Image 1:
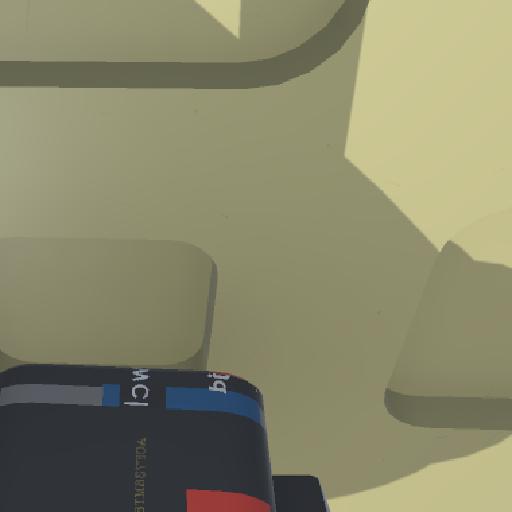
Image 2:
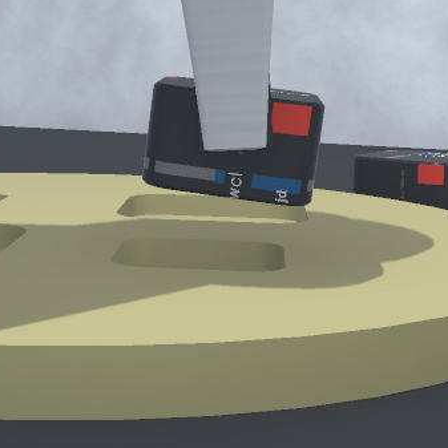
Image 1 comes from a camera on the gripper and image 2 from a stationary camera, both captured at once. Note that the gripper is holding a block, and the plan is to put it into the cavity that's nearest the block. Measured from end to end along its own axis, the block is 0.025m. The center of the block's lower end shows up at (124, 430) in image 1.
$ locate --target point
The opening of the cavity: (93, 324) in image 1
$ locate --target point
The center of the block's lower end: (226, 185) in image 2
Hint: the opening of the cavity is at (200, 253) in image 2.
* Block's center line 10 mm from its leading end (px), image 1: (122, 493)
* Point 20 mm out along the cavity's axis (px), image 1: (87, 425)
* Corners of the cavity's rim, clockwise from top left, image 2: (126, 236), (283, 242), (286, 273), (106, 265)
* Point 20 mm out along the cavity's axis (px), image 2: (201, 175)
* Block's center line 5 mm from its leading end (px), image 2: (229, 166)
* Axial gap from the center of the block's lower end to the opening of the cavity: 17.0 mm
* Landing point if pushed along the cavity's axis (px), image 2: (225, 250)
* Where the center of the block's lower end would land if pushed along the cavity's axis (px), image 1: (126, 347)

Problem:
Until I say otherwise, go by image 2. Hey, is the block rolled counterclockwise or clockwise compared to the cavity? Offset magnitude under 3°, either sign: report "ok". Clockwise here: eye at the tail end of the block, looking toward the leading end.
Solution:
ok

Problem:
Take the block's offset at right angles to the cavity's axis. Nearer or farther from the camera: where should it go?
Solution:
nearer

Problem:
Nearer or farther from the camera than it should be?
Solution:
farther

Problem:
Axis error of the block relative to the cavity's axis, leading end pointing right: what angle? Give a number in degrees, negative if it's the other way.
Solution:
-6

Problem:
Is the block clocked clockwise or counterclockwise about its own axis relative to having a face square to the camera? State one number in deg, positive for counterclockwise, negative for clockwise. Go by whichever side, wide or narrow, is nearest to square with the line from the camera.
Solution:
-1

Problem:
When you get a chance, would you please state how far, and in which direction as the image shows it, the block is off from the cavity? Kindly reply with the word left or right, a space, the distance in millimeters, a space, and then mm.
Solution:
right 6.4 mm

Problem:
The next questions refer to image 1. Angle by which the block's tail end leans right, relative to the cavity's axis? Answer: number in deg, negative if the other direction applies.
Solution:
-1

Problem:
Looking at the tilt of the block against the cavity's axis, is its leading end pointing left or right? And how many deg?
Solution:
Right, 1°
